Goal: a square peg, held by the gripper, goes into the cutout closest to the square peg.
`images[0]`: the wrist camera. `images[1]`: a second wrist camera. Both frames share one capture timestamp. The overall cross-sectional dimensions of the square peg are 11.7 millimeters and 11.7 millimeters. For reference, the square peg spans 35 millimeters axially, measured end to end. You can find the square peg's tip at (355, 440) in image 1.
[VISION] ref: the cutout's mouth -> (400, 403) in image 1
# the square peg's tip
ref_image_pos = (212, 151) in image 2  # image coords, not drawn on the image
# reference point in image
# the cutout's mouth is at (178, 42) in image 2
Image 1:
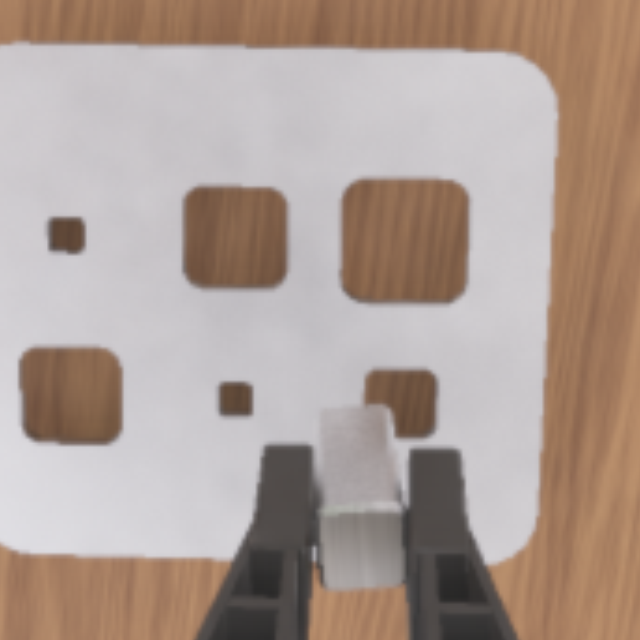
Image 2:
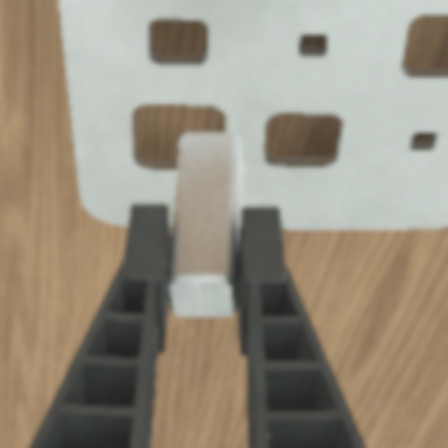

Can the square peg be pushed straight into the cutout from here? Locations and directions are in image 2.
No. Swing the square peg's back end 2 degrees right, pivoting on its tip. Roll it 5 degrees clockwise, as seen from its back end. Shift the square peg 7.7 mm left and 4.3 mm toward the camera. Then guide it straight in.

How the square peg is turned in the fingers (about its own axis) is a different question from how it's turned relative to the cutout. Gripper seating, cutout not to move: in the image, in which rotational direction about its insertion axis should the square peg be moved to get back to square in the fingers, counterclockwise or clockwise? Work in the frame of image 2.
Clockwise

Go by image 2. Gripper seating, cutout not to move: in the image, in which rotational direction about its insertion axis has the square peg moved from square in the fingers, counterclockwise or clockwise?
Counterclockwise

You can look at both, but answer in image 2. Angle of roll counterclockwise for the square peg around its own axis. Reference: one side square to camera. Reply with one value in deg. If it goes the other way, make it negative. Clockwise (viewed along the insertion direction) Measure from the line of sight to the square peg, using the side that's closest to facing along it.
7

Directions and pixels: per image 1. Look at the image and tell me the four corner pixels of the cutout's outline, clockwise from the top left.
(364, 367), (439, 369), (436, 439), (362, 438)

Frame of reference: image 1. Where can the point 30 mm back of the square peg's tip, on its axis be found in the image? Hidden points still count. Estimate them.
(361, 531)

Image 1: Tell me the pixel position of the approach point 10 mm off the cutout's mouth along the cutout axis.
(402, 426)

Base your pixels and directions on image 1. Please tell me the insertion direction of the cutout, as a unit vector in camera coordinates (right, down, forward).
[0.03, -0.20, 0.98]

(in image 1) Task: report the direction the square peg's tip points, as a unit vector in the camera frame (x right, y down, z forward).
[-0.01, -0.19, 0.98]

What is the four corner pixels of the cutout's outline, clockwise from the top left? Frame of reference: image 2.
(147, 18), (209, 19), (208, 66), (148, 65)

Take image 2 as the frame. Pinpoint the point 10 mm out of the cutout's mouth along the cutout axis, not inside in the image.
(176, 74)

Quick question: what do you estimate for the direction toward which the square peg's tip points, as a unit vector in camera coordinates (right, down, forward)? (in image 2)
[0.07, -0.62, 0.78]

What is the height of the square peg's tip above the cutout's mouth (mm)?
27.2 mm

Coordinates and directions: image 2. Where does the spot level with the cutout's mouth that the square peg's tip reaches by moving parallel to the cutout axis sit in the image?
(213, 59)

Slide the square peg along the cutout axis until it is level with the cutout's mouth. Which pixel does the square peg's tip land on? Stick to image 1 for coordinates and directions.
(357, 378)

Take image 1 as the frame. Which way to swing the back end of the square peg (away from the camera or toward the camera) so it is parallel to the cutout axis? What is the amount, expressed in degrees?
0 degrees

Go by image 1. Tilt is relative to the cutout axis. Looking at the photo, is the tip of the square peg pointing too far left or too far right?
It's pointing too far left.
